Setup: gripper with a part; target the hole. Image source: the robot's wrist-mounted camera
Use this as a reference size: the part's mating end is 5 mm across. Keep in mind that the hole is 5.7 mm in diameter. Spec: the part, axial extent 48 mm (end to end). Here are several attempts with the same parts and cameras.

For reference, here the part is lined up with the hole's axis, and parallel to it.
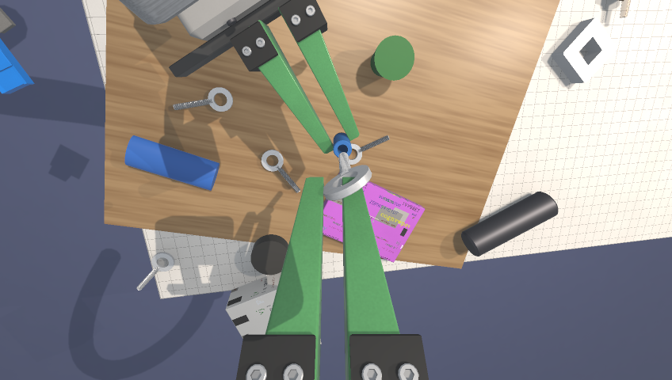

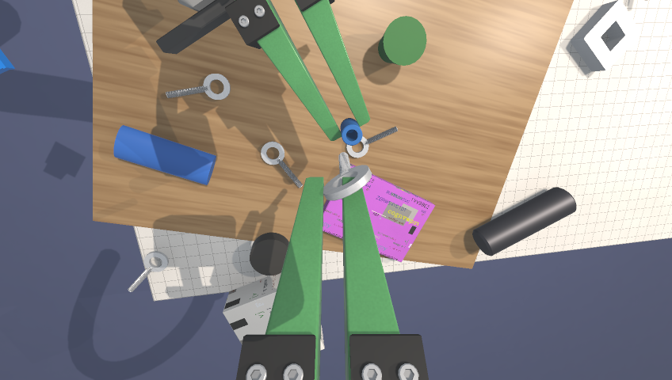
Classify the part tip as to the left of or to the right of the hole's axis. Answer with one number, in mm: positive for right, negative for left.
-4.0

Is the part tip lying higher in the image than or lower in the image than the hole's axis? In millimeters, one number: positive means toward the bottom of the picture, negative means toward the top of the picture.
10.6

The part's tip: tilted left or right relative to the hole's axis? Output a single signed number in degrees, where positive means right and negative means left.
0

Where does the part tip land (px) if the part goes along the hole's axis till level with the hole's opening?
(343, 156)

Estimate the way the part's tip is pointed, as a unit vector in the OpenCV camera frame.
[-0.01, -0.36, 0.93]

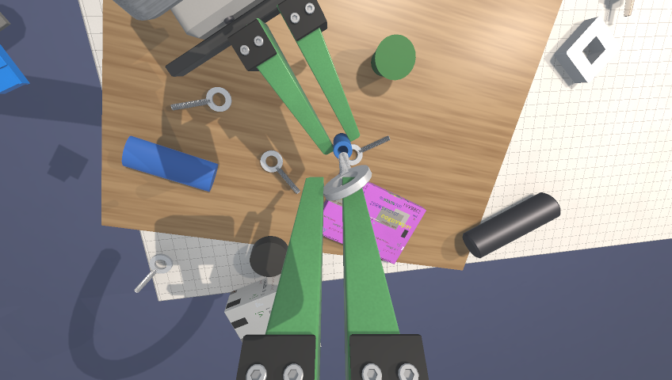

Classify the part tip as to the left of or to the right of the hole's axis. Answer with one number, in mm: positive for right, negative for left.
0.0

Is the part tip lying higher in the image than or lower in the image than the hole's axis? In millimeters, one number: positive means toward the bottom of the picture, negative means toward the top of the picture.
0.2

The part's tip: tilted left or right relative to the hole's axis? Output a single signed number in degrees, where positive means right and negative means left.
0

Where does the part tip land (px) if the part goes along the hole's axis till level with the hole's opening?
(342, 151)

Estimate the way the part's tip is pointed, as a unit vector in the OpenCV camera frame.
[-0.01, -0.36, 0.93]

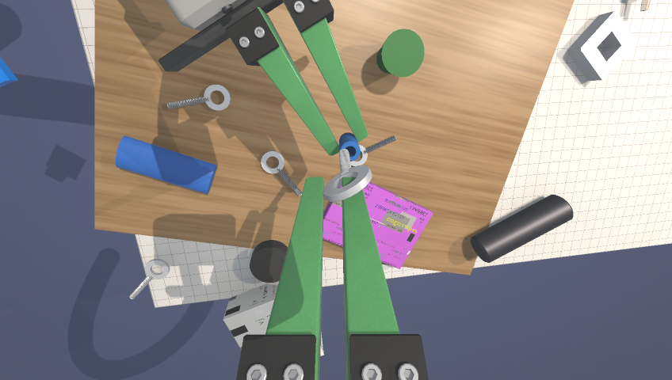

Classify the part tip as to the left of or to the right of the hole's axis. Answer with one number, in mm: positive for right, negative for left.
-3.0

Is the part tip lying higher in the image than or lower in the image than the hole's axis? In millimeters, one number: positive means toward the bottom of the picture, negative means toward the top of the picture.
0.7

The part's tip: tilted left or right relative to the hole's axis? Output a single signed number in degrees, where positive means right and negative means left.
0

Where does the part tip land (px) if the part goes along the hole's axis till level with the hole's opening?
(344, 153)

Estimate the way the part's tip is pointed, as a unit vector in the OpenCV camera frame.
[-0.01, -0.41, 0.91]

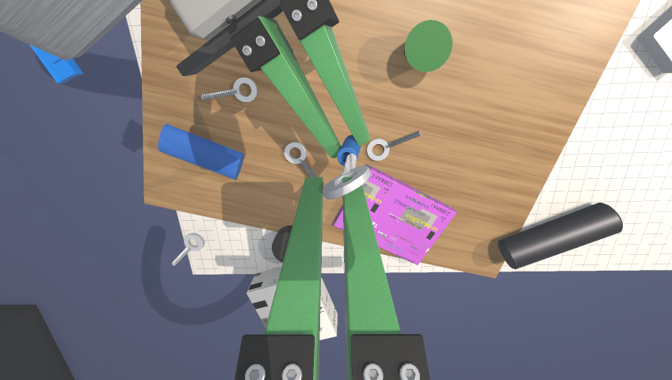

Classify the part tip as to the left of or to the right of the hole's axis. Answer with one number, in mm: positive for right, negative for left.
2.3

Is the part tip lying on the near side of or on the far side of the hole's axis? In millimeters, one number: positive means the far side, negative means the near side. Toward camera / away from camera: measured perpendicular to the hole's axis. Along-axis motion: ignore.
-1.0

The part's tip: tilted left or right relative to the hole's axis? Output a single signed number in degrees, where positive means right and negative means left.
-2

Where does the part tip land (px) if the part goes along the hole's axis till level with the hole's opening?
(351, 157)

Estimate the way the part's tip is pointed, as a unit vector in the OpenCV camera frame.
[0.10, -0.34, 0.94]

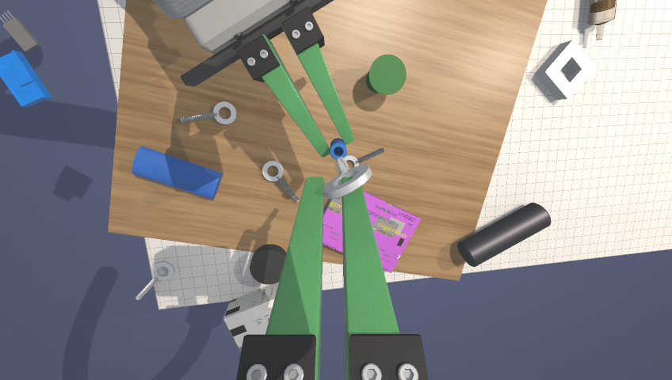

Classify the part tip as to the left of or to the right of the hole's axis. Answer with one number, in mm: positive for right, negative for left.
0.9

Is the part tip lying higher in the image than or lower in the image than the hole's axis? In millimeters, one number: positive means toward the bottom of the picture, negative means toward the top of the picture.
1.1

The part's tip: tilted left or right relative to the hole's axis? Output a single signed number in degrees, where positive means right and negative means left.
-2

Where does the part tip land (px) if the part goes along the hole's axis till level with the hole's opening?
(340, 153)

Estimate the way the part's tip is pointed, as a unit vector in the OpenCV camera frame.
[-0.04, -0.29, 0.96]

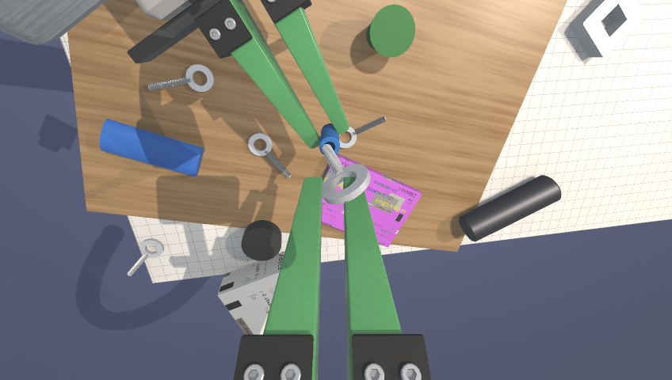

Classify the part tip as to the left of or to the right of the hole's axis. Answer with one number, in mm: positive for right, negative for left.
-1.4

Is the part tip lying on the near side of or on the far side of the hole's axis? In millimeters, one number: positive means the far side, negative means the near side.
0.6

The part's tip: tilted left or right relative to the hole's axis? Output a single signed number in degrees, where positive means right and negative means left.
-12

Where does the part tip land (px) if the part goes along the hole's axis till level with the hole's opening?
(326, 148)

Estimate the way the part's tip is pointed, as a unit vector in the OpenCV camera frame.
[-0.21, -0.47, 0.86]

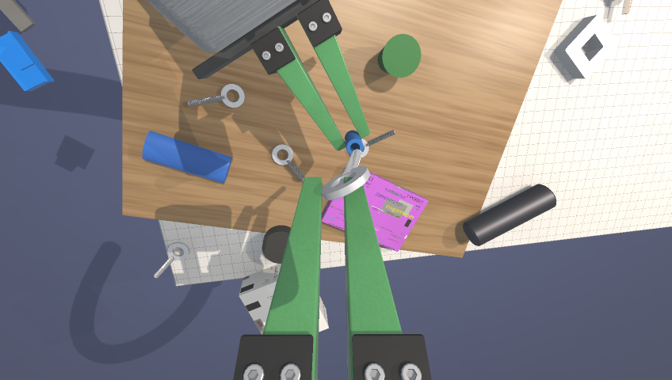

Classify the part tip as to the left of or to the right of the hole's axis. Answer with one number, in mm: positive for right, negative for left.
-0.8

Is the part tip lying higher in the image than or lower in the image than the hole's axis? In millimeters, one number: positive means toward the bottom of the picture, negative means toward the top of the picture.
-4.1

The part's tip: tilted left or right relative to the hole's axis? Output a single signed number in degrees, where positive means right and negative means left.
11

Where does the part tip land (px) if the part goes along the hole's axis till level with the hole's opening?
(353, 140)

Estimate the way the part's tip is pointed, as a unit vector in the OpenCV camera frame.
[0.18, -0.40, 0.90]
